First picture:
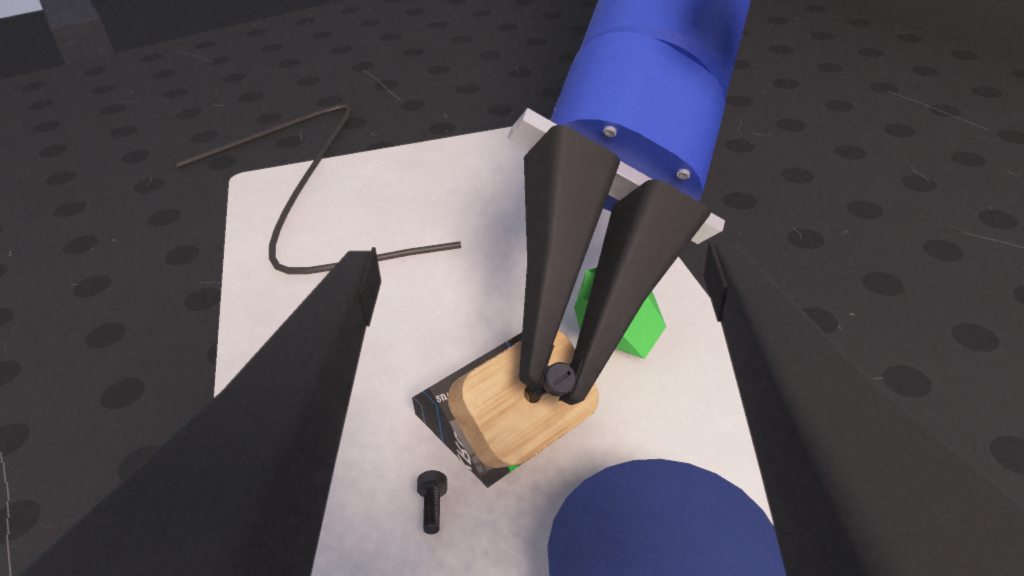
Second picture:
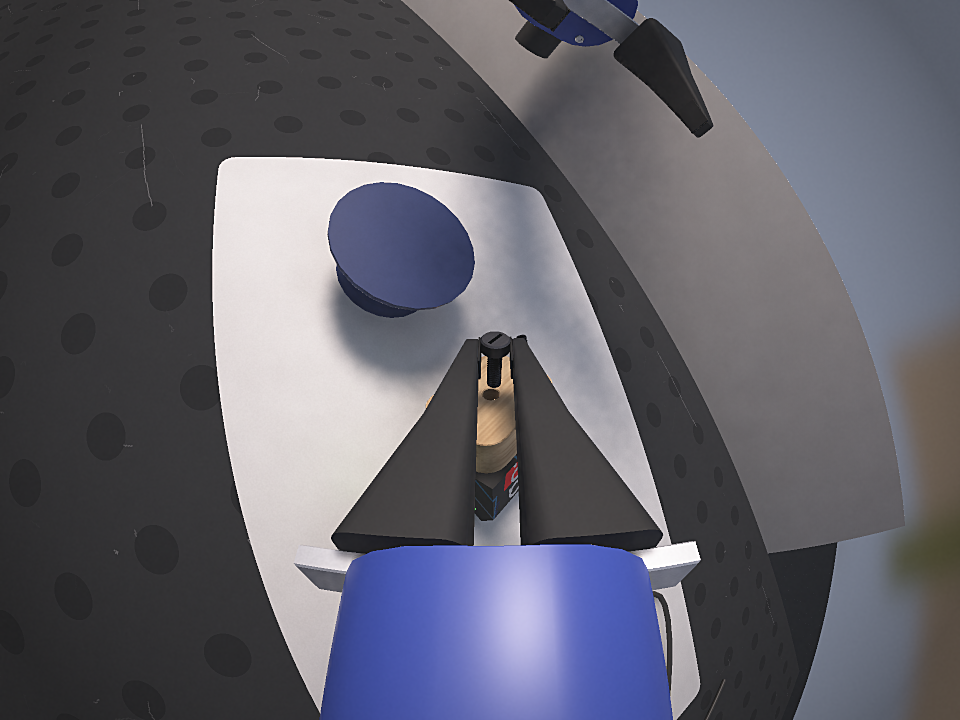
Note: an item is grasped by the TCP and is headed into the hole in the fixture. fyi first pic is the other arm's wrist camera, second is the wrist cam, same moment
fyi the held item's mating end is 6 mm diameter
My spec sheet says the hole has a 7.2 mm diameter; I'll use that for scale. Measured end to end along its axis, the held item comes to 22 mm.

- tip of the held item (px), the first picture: (537, 388)
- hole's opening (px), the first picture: (533, 393)
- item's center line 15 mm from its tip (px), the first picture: (553, 381)
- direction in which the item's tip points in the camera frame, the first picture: [-0.35, 0.29, 0.89]
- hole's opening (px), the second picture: (491, 393)
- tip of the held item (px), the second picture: (493, 383)
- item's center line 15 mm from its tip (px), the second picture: (494, 354)
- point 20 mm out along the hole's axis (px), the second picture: (490, 355)
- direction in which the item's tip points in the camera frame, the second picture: [-0.01, 0.79, 0.61]
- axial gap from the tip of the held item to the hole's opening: 6.0 mm
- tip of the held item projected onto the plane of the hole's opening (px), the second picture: (493, 394)
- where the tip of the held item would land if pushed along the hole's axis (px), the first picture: (530, 391)

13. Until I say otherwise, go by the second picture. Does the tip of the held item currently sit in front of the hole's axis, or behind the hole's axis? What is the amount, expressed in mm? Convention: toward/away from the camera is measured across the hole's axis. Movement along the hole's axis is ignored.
0.4 mm in front

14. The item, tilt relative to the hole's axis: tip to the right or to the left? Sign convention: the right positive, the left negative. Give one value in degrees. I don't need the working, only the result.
-2

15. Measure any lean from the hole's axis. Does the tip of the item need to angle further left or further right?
Further right

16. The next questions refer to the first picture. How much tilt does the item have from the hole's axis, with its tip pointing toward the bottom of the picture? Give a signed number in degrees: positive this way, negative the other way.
1
